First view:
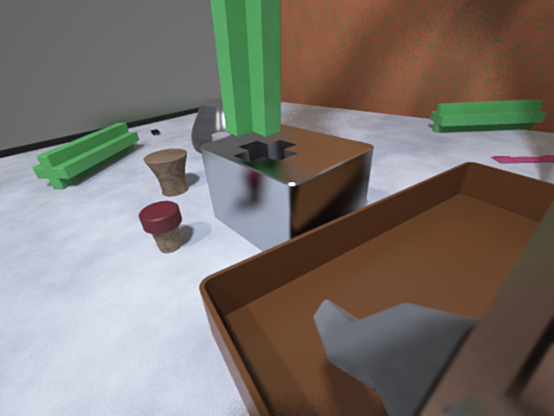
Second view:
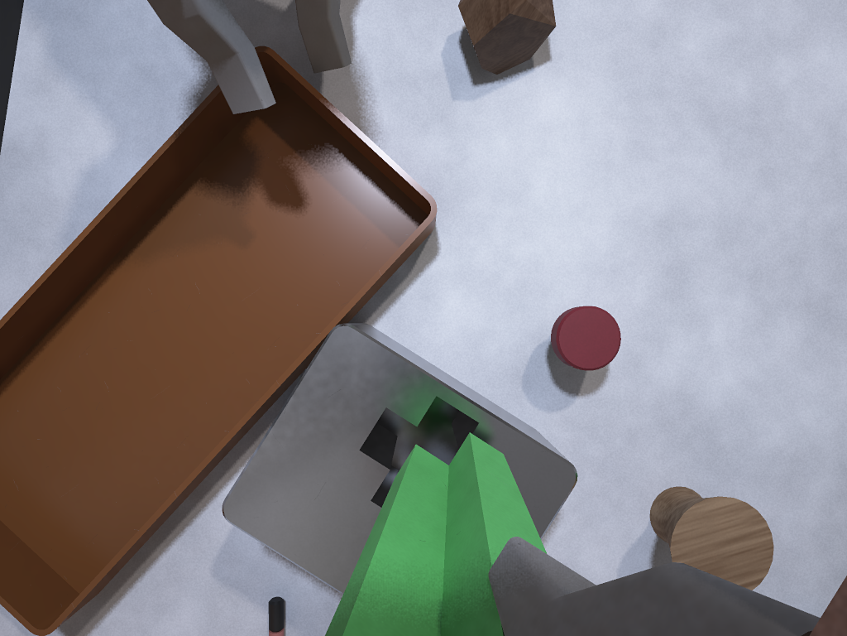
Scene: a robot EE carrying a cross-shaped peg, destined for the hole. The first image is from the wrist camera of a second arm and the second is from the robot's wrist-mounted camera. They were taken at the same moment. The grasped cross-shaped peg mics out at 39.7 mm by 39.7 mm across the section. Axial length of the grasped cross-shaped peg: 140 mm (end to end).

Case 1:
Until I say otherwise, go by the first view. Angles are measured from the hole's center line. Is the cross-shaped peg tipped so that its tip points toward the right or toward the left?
Its tip points toward the left.

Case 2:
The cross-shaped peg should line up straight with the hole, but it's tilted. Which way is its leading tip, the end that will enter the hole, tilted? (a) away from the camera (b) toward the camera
a

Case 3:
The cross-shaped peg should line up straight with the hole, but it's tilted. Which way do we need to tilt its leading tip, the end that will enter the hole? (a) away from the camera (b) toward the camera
b

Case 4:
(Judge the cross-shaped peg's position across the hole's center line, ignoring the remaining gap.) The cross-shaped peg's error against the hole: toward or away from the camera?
Away

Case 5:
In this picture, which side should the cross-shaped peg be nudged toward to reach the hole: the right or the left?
It should be nudged toward the right.
